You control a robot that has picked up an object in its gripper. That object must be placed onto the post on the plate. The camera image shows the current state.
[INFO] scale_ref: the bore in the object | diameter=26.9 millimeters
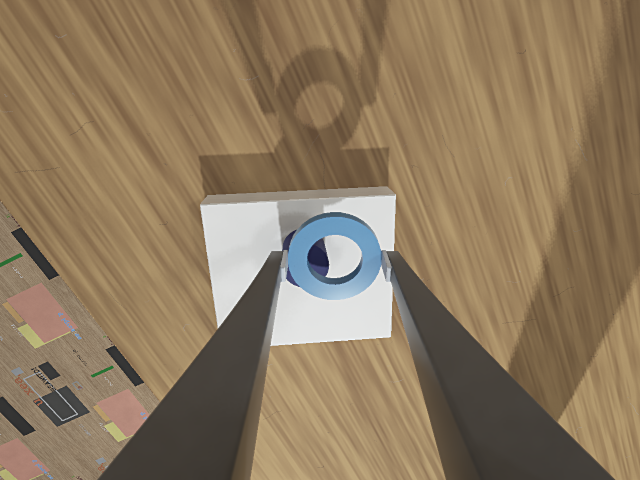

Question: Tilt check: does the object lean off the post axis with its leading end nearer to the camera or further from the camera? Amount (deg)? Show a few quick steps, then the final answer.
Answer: If it were straight, the object would be seen about 23° from end-on
It's seen about 27° from end-on
Its back end leans 27 - 23 = 4° further from the camera, so its leading end points nearer to the camera
=> 4° nearer

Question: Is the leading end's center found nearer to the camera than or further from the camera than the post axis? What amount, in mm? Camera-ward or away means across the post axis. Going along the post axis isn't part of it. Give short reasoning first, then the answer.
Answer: Leading end at (334, 254), post at (305, 266)
Gap along the axis ≈ 11.7 mm
Pushed straight on, it lands at (331, 246)
Its miss has a component of 15.0 px nearer to the camera
Scale that way ≈ 1.75 px/mm
Offset = 15.0 / 1.75 = 8.6 mm
=> 8.6 mm nearer

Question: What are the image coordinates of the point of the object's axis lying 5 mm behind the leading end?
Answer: (334, 259)

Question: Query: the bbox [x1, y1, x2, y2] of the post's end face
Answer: [281, 243, 329, 287]

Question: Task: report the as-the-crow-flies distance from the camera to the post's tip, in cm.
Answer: 20.6 cm

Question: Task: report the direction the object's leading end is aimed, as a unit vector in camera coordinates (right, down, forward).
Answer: [0.00, -0.42, 0.91]

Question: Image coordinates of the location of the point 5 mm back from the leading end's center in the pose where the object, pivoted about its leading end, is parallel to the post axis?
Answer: (335, 258)
